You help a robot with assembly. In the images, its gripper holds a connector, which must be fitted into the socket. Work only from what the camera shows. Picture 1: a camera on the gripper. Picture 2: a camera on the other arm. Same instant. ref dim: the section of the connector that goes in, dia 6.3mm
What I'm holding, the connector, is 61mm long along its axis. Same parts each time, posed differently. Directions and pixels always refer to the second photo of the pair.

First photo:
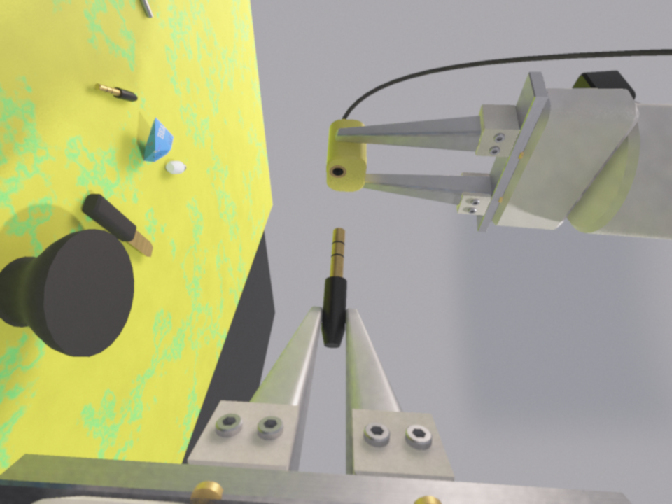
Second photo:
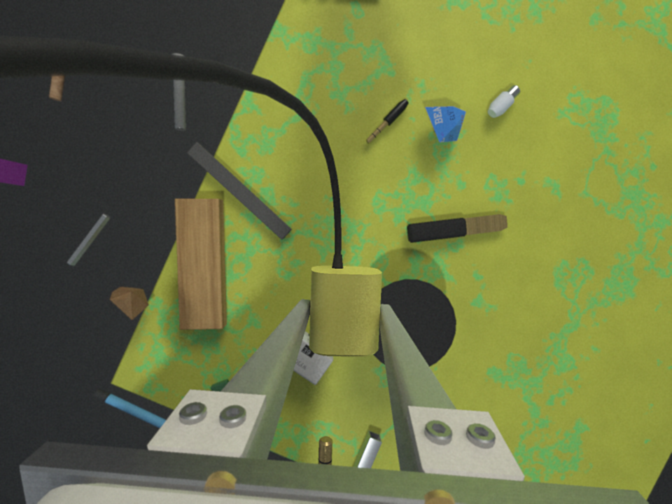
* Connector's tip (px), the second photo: (325, 439)
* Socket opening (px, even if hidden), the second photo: (334, 342)

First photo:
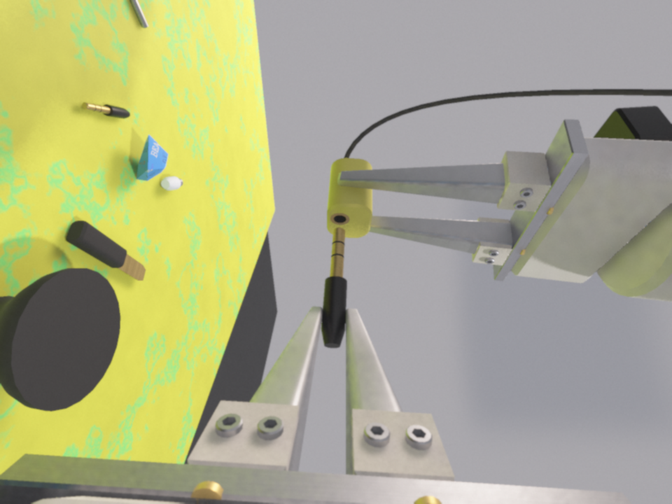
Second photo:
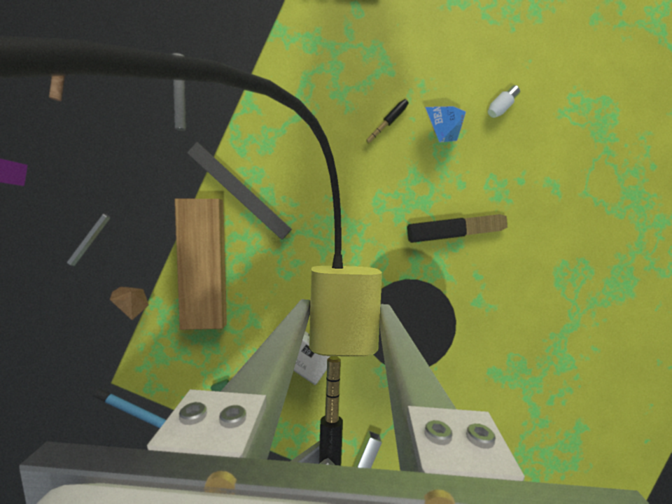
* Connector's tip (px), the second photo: (334, 357)
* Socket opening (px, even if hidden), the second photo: (334, 342)

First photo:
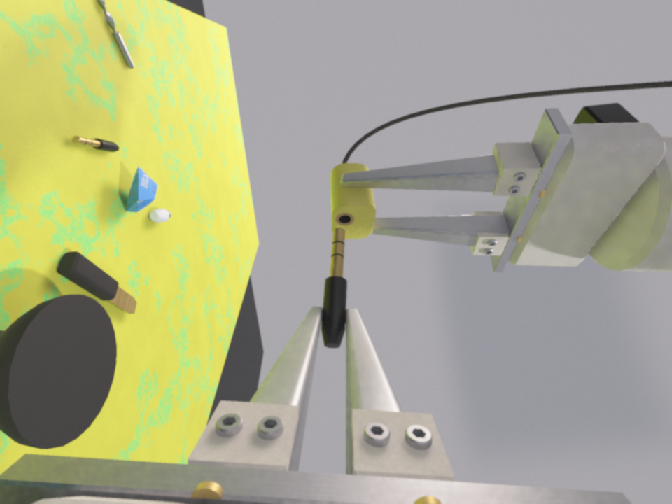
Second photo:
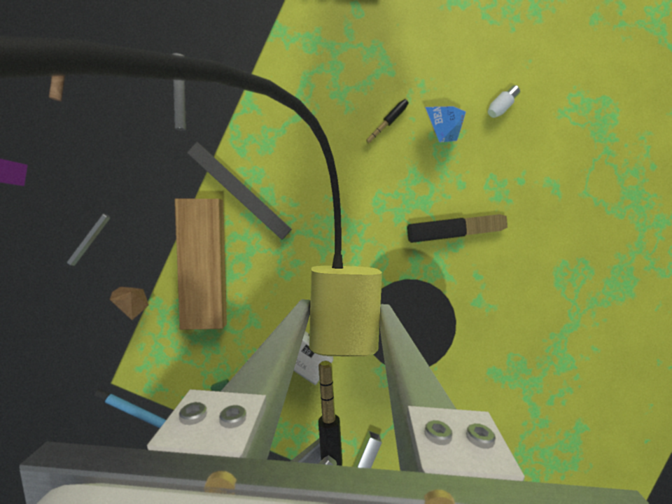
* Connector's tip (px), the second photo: (324, 362)
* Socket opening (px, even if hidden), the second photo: (334, 342)

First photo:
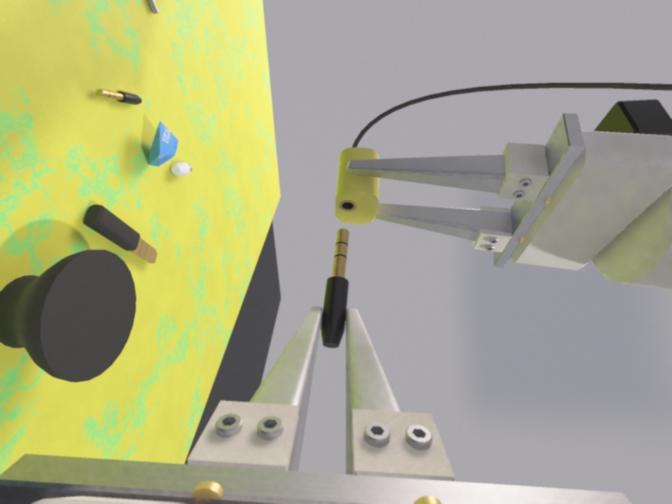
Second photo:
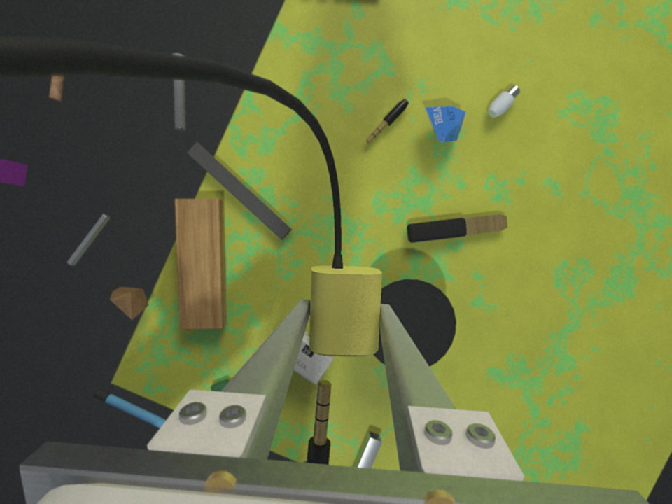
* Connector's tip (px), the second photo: (325, 382)
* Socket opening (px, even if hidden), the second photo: (334, 342)
